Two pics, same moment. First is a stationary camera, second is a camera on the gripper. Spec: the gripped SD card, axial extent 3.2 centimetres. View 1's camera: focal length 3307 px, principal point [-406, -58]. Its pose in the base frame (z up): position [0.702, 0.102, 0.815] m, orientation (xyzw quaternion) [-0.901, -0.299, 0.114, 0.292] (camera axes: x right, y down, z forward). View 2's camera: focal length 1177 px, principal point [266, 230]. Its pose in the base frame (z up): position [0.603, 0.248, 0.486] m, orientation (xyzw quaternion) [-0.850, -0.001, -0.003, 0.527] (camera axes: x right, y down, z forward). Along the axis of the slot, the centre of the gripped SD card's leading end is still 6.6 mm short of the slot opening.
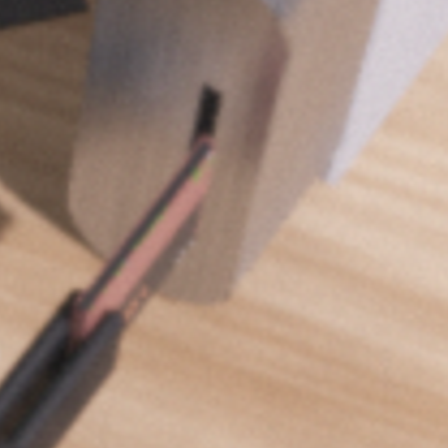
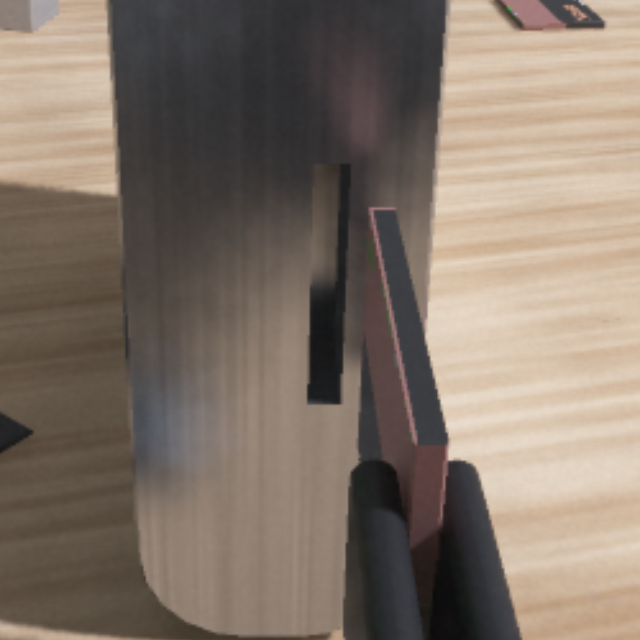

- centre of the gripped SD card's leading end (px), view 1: [200, 187]
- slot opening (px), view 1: [202, 139]
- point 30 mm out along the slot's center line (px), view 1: [83, 292]
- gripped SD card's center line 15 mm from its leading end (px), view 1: [141, 264]
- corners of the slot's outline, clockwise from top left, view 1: [202, 81], [223, 93], [201, 194], [181, 182]
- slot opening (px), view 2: [328, 290]
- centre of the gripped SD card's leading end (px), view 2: [374, 332]
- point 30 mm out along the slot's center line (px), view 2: [349, 504]
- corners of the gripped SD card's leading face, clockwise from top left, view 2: [368, 206], [394, 206], [380, 445], [357, 445]
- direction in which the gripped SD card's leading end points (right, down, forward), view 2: [0.00, -0.44, 0.90]
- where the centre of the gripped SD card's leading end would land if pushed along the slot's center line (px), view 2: [368, 294]
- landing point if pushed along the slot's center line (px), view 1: [225, 154]
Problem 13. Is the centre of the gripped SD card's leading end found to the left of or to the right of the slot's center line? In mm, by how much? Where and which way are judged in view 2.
3.6 mm right
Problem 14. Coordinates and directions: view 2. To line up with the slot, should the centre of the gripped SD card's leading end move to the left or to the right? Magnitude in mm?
3.6 mm left
